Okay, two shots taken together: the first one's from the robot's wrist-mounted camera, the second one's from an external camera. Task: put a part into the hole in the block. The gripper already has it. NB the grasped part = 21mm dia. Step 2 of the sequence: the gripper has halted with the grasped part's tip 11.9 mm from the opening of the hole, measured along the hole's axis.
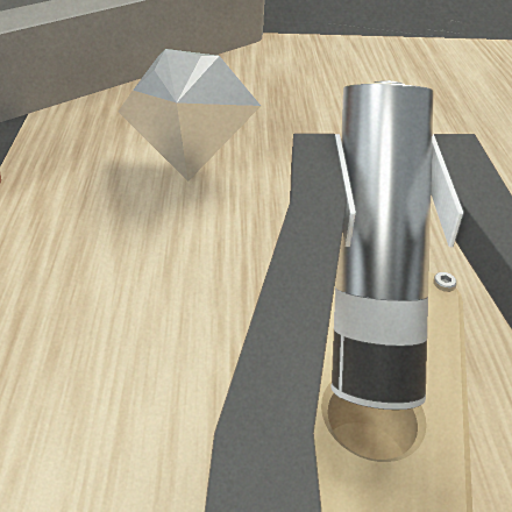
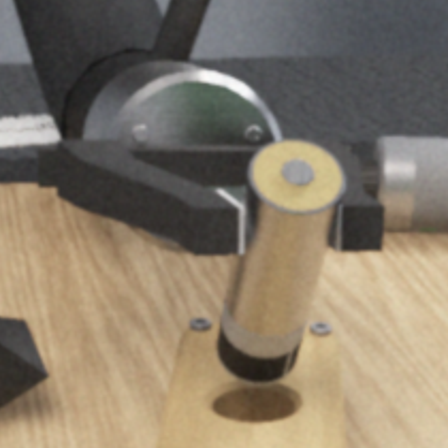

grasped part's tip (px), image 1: (377, 393)
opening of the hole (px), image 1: (373, 412)
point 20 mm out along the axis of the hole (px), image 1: (384, 354)
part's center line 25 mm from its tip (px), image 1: (381, 281)
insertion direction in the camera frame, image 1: [-0.03, 0.89, 0.46]
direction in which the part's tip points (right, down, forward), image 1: [-0.06, 0.99, -0.11]
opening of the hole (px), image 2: (254, 400)
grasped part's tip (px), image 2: (256, 350)
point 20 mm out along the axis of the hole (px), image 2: (256, 328)
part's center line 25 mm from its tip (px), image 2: (269, 295)
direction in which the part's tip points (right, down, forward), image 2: [-0.16, 0.60, 0.78]
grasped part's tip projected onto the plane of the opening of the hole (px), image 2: (255, 393)
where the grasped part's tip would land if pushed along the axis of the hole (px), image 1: (370, 428)

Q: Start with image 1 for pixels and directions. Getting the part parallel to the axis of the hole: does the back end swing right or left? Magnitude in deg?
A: 9° right

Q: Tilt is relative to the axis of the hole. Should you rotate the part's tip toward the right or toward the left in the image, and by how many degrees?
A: Toward the left, 9°

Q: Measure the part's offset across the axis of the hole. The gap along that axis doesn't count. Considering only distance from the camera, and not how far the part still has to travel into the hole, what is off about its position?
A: It is too close to the camera

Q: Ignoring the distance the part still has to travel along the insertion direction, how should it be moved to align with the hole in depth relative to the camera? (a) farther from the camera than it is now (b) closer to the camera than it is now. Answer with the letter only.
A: a

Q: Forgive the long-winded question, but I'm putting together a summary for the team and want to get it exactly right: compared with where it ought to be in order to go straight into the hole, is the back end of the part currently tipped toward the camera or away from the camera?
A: Away

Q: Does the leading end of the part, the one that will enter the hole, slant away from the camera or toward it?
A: toward
